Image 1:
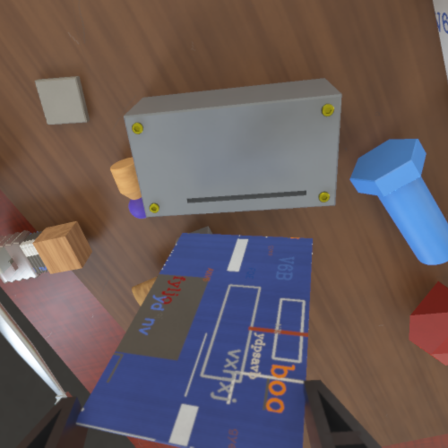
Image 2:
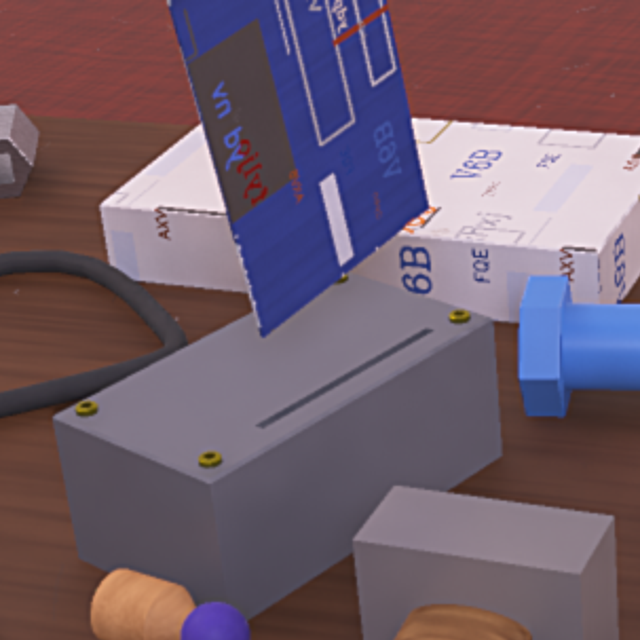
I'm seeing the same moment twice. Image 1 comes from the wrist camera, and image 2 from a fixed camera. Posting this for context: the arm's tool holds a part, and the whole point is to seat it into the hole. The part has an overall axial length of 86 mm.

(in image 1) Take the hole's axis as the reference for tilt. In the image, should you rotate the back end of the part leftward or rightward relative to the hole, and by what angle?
Rightward, 10°
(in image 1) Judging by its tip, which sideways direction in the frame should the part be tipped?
Left
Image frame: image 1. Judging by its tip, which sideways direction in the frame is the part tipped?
Right
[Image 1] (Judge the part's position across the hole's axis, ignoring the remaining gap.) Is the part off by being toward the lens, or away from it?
Away from the lens, 4 mm.
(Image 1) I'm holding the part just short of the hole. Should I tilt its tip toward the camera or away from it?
Away from the camera.
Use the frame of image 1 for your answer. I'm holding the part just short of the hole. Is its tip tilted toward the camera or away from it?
Toward the camera.
